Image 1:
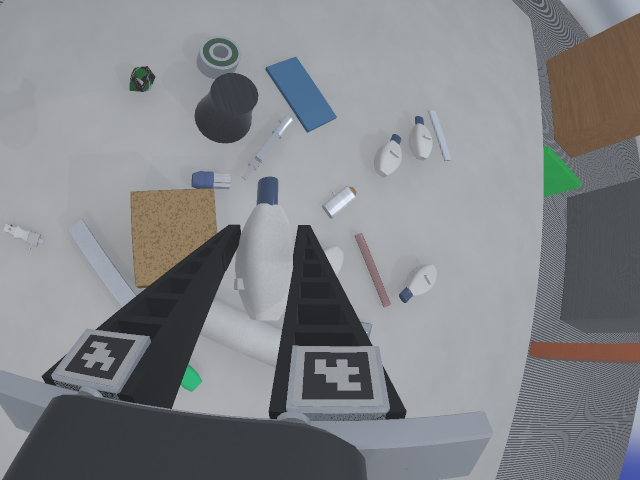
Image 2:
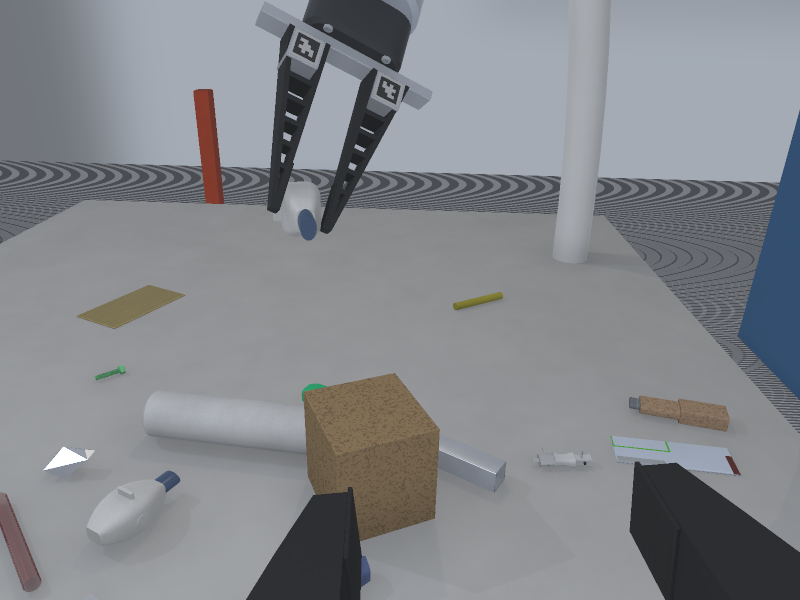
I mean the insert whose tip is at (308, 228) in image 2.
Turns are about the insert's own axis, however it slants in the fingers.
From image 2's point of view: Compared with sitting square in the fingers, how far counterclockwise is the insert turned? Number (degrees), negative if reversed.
26.0
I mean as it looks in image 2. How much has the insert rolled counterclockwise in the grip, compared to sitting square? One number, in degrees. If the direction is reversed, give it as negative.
26.0
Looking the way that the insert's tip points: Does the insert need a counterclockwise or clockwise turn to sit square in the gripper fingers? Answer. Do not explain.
counterclockwise
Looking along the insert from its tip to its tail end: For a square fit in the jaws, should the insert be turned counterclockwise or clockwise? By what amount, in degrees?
26.0 deg clockwise
